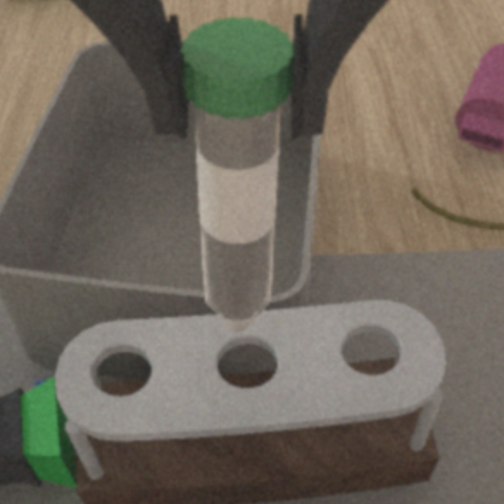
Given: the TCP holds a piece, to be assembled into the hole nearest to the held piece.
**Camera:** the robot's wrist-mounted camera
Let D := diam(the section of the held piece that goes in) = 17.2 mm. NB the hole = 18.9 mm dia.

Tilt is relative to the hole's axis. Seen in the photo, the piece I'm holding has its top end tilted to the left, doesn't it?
No

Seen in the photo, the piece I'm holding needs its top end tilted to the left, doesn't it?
Yes

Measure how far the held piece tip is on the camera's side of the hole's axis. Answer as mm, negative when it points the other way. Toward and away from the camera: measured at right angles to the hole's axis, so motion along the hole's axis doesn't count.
4.2

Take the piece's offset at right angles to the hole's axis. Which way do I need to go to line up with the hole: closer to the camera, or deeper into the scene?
Deeper into the scene.

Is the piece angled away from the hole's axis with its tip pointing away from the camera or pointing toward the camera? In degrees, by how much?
0 degrees

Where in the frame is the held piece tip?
(238, 326)

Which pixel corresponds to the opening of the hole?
(247, 361)

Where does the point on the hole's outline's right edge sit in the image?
(278, 359)

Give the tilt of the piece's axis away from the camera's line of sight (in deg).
34 degrees

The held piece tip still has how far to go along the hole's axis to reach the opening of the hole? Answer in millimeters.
25.8 mm

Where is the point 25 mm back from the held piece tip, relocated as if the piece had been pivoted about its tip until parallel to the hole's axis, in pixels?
(234, 270)

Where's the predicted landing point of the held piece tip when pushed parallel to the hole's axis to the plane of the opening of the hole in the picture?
(240, 373)

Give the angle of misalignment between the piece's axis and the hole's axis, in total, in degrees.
2 degrees
